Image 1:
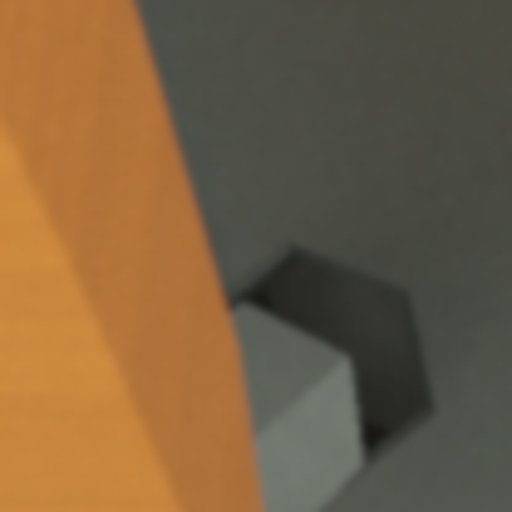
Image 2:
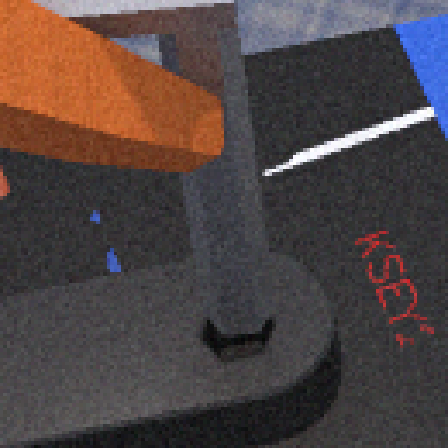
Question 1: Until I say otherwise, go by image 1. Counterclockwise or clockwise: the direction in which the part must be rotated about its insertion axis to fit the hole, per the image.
counterclockwise
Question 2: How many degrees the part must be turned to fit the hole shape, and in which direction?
6° counterclockwise
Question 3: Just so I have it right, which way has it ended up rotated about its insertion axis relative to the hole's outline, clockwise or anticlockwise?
Clockwise
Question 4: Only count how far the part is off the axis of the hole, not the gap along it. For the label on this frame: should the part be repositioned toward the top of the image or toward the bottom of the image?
Top
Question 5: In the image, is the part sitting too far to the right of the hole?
No
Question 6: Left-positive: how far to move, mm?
-0.9 mm
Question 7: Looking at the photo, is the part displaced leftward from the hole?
Yes
